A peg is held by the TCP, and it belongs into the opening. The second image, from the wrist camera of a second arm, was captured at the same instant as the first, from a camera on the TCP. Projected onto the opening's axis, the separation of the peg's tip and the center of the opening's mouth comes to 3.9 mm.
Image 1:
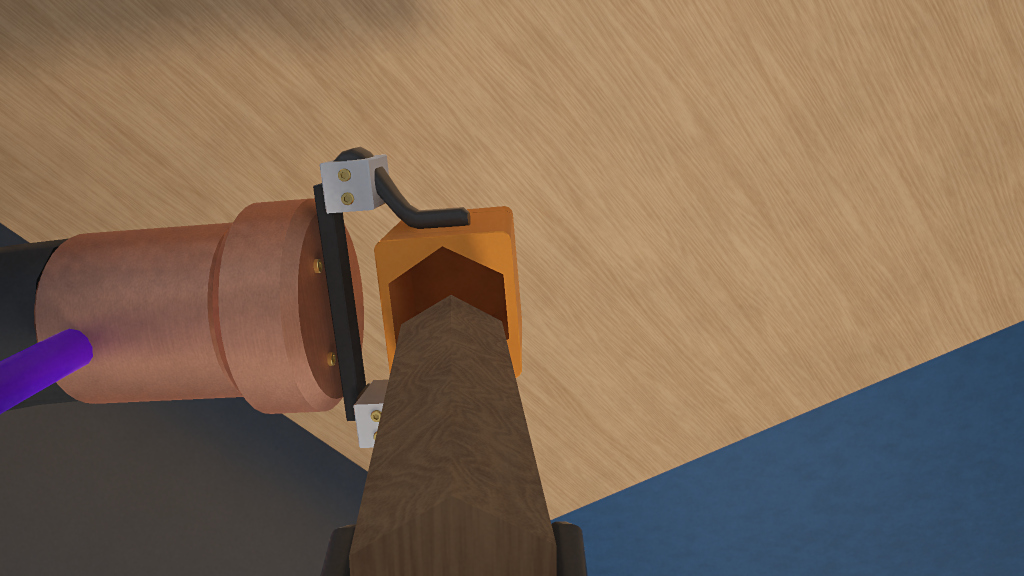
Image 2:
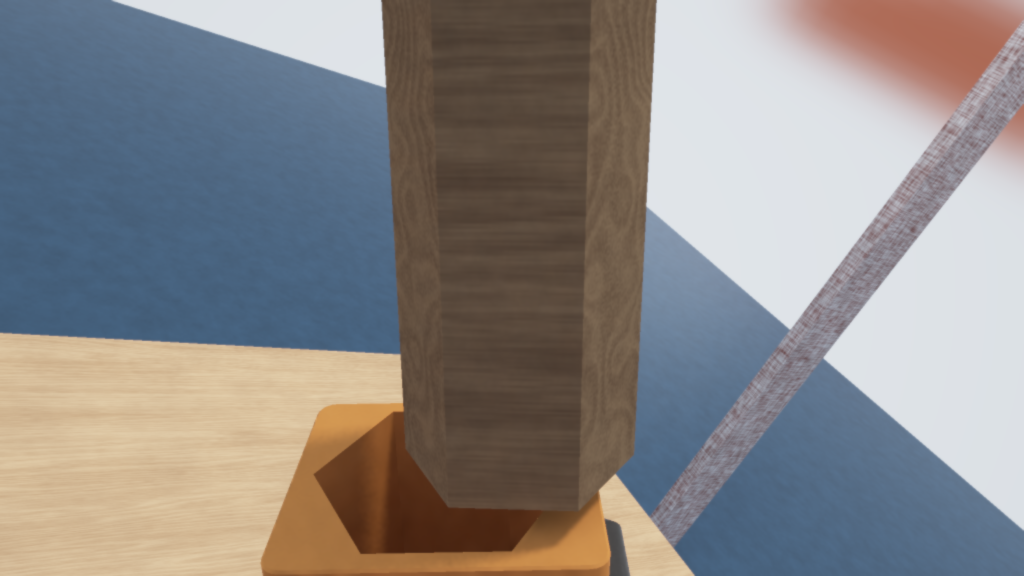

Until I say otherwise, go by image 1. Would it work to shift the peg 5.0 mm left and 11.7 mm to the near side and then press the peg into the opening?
No. Swing the peg's rear end 5° left, pivoting on its leading end. Twist it 4° counterclockwise, as seen from its rear end. Then make that move, and slide it straight in.
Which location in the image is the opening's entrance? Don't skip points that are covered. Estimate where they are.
[449, 311]
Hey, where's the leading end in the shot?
[452, 350]
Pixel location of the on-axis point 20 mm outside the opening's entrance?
[443, 327]
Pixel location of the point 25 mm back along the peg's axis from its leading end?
[452, 375]
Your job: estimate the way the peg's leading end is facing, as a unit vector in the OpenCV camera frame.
[-0.08, -0.22, 0.97]
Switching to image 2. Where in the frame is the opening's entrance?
[444, 472]
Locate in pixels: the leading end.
[518, 451]
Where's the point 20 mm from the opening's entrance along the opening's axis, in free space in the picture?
[439, 369]
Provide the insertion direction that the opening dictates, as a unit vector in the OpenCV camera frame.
[0.01, 0.92, 0.40]
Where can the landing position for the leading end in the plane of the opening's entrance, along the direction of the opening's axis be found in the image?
[518, 470]
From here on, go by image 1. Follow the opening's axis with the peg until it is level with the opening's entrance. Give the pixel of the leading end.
[453, 347]
